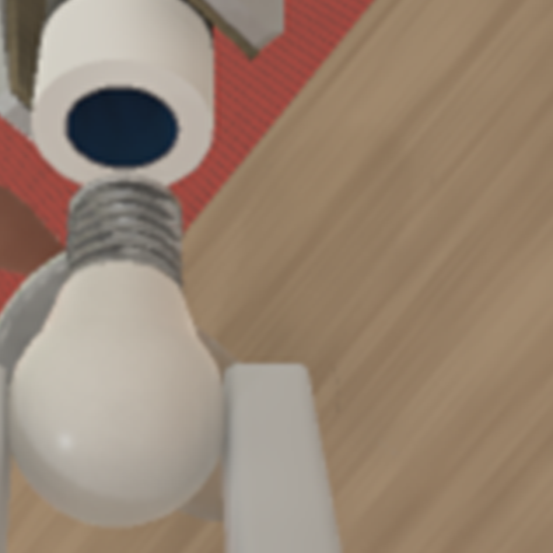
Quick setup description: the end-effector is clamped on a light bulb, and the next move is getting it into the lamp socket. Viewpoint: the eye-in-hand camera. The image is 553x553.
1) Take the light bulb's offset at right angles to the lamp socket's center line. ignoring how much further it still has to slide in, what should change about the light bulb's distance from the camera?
make it farther
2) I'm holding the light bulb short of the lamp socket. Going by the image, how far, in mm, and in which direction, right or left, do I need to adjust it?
1.0 mm, left
